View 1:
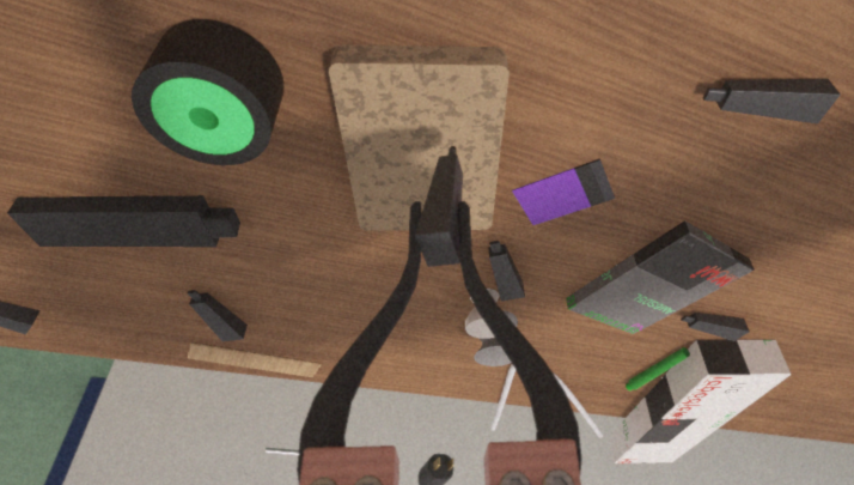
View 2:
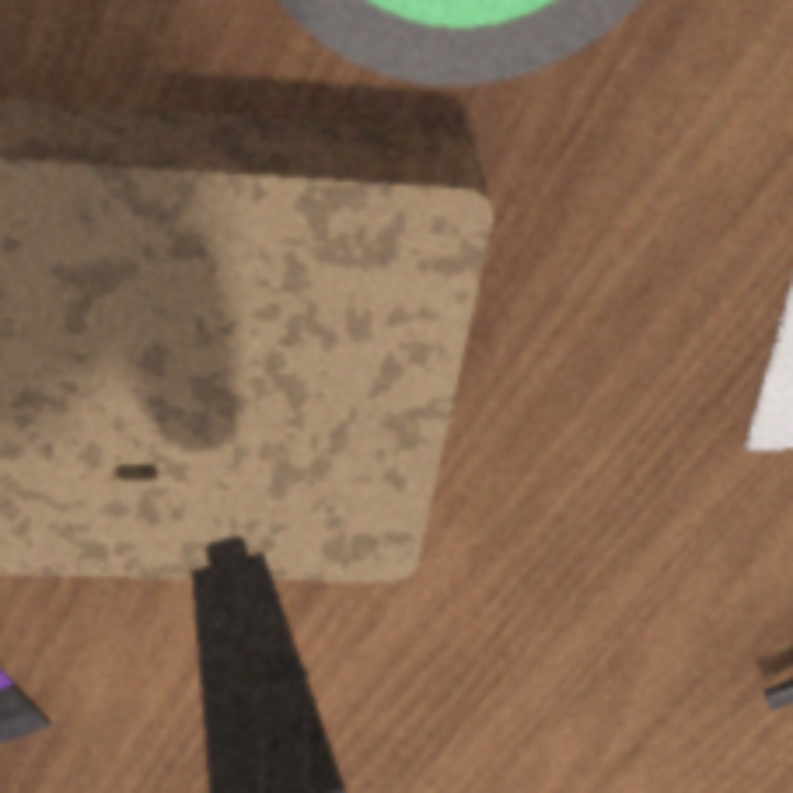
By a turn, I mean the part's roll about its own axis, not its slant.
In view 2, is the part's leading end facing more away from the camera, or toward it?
Away
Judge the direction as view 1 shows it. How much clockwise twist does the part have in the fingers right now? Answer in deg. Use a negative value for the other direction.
-14.8
